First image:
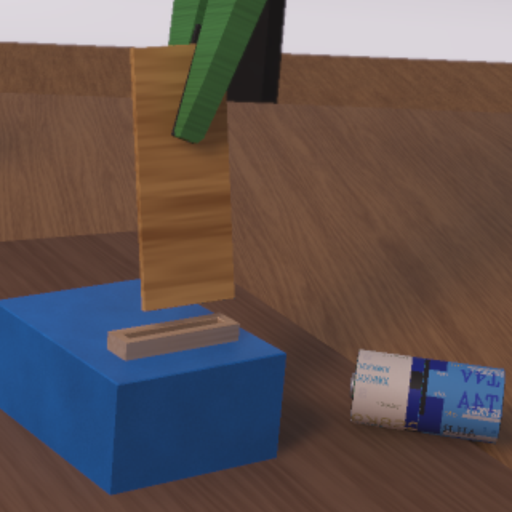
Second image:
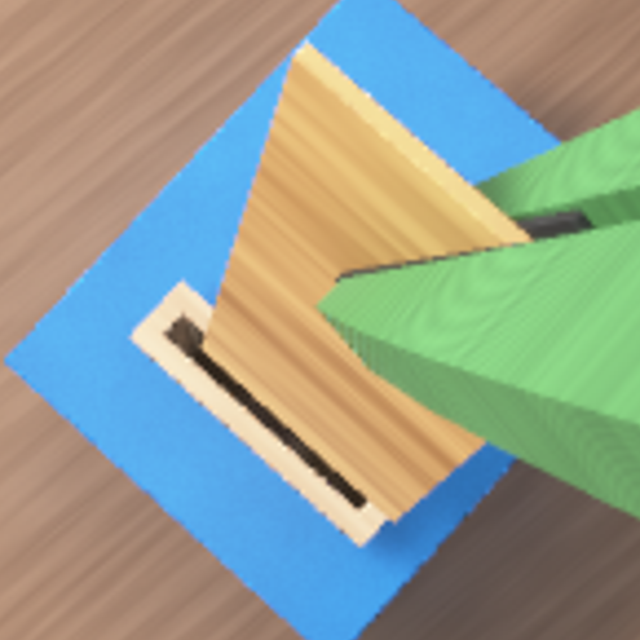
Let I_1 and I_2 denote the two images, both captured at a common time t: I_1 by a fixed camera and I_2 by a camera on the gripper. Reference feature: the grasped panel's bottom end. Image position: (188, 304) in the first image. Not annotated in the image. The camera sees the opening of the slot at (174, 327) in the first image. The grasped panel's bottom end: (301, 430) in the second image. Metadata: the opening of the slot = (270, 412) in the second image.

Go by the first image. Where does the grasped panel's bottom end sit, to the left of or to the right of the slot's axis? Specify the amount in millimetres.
right, 4.1 mm
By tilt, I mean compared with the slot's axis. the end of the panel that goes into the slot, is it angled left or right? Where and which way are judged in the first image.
right
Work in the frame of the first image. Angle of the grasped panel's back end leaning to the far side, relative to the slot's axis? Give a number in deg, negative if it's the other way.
10.3
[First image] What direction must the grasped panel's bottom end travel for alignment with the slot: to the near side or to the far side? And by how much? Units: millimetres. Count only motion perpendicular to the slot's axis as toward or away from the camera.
near side, 3.6 mm
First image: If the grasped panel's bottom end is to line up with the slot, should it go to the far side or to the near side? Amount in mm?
near side, 3.6 mm
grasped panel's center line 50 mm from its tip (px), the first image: (182, 154)
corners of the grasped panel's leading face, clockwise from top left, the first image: (141, 311), (230, 297), (234, 298), (145, 311)
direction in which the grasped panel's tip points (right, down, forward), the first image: [0.05, 1.00, 0.08]
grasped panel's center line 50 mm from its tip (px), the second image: (373, 317)
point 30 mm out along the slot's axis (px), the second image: (267, 385)
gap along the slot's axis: 7.1 mm
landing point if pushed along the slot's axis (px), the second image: (301, 434)
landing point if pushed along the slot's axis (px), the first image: (187, 324)
